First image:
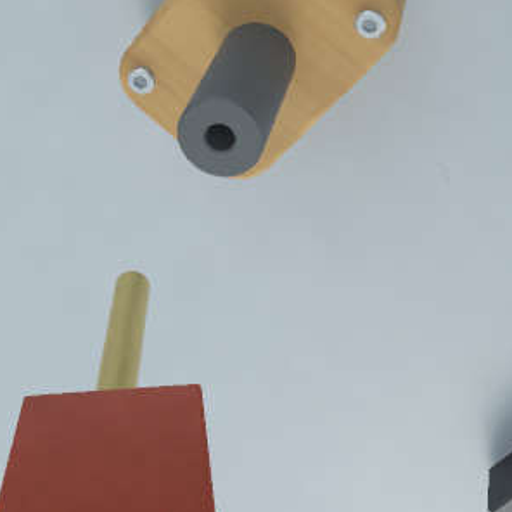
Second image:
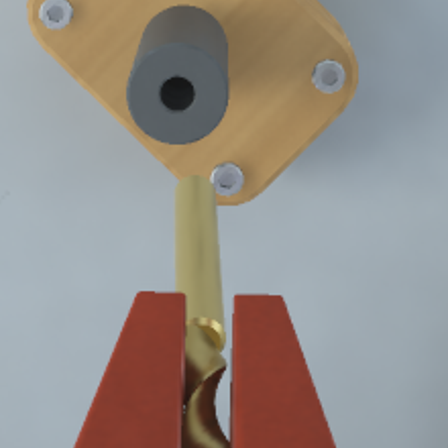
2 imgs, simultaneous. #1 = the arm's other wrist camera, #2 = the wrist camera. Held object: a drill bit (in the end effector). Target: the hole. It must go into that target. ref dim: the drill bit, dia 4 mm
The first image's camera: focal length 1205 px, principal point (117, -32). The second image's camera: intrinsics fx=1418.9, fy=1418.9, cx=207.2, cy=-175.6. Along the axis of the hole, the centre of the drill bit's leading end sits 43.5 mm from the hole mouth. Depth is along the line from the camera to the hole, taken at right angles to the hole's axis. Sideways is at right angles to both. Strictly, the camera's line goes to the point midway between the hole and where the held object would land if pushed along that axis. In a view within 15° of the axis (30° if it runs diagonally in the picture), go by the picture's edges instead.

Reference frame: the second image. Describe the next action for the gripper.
Swing the drill bit's rear end 2° left and 12° toward the top of the picture, pivoting on its leading end. Move the drill bit 3 mm left. Then slide it straight in.
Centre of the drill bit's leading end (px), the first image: (132, 285)
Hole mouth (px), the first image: (219, 138)
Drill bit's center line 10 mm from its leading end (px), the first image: (124, 334)
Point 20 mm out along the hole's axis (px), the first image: (187, 206)
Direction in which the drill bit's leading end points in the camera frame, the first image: [0.09, -0.27, 0.96]
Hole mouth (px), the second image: (177, 94)
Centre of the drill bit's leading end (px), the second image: (194, 192)
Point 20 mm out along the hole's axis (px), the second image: (171, 134)
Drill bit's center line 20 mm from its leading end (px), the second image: (199, 310)
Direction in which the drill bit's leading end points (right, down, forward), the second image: [-0.03, -0.23, 0.97]
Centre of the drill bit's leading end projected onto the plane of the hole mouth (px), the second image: (201, 92)
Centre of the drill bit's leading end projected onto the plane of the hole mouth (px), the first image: (215, 119)
